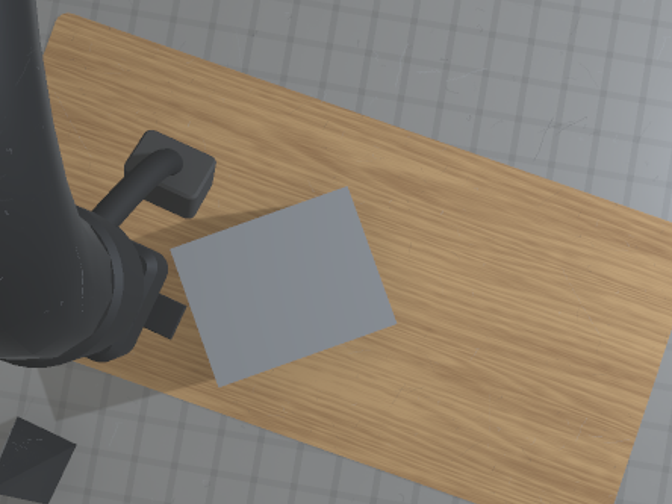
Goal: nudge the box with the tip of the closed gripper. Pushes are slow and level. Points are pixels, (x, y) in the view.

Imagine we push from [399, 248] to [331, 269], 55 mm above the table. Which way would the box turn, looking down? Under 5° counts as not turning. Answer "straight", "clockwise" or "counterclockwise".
straight
